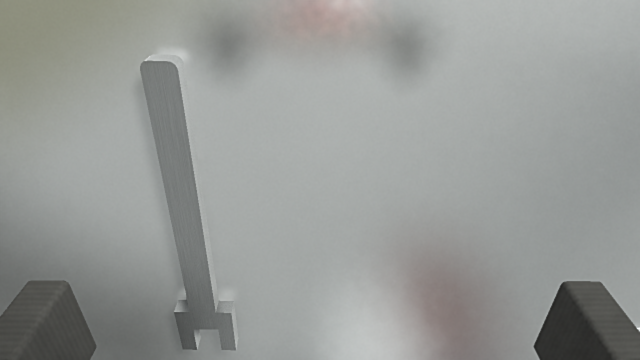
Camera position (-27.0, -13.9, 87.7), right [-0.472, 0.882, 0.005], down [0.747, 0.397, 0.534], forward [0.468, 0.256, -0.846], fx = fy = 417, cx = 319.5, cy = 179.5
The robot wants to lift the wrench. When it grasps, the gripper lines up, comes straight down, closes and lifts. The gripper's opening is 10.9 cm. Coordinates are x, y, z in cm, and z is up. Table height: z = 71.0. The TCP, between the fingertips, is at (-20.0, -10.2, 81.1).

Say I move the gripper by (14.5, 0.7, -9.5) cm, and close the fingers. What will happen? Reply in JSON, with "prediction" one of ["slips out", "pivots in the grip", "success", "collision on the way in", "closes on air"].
{"prediction": "success"}

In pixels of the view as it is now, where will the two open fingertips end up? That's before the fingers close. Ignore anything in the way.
(121, 334) and (304, 334)
